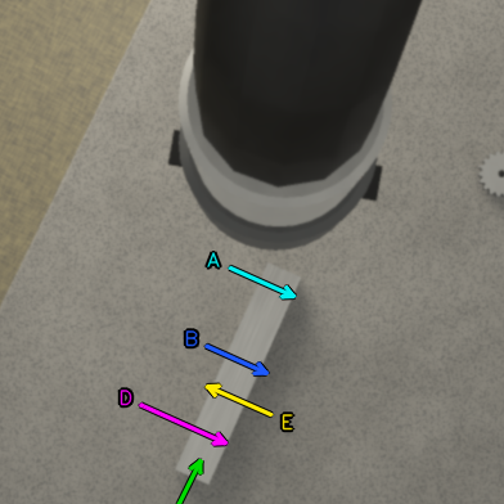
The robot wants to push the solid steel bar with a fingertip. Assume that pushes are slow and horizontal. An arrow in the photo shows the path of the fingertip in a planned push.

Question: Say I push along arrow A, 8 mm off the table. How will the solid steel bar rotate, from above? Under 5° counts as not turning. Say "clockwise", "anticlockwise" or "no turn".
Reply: clockwise
